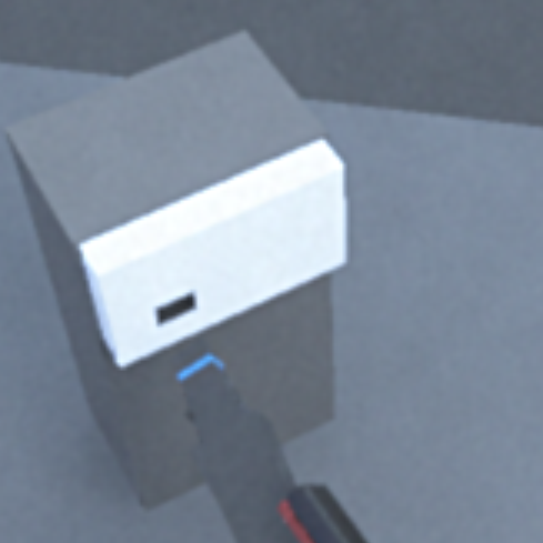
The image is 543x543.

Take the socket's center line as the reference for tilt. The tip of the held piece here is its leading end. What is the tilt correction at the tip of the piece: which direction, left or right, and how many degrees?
Left, 6°
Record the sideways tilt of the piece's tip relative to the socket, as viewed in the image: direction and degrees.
Right, 6°
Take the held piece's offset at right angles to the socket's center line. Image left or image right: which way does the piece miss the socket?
Image left
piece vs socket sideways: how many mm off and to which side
2.0 mm, left
